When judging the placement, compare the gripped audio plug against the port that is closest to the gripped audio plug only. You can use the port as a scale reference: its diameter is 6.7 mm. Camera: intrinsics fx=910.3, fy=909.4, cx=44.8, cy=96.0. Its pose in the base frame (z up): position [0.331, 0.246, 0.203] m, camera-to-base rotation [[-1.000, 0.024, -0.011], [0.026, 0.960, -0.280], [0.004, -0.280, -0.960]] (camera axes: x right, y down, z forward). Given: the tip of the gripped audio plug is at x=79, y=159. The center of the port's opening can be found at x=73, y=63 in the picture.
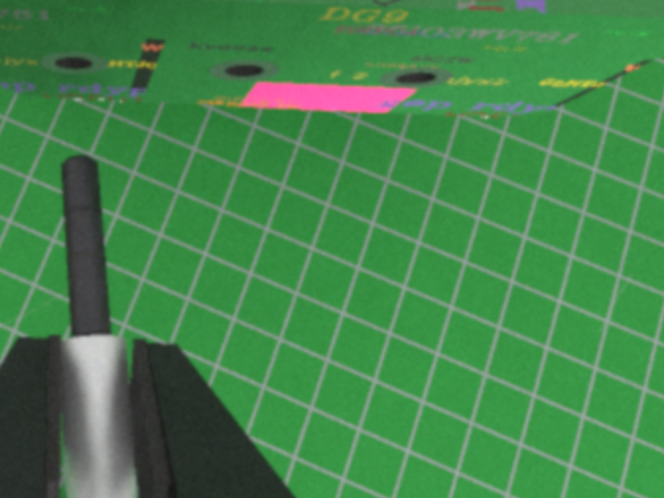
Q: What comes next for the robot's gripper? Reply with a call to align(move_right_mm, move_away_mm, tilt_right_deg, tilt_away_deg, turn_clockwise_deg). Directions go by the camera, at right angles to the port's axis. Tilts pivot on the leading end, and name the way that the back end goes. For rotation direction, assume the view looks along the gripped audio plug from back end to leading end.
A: align(-1.5, 0.5, -6, 8, 0)
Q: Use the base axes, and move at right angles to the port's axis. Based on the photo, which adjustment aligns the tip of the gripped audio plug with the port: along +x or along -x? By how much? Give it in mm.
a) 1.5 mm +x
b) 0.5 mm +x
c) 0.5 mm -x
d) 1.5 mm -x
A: a
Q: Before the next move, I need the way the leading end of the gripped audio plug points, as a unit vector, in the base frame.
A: [0.02, -0.99, -0.15]
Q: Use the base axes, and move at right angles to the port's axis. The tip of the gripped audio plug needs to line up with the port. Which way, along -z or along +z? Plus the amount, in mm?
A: 0.5 mm -z
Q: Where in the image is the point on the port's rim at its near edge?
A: x=73, y=56
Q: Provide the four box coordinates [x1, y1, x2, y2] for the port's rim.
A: [54, 56, 93, 69]
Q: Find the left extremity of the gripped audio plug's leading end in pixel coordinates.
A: x=65, y=160
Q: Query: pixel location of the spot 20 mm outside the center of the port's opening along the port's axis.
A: x=69, y=176
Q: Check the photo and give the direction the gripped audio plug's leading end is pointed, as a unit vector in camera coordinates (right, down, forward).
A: [-0.05, -0.91, 0.42]
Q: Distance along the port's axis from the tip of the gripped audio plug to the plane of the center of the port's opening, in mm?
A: 17.1 mm
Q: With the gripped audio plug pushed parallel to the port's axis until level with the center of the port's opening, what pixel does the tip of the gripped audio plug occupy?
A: x=82, y=62
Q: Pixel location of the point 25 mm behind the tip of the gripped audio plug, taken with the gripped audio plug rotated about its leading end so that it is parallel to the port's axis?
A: x=73, y=312
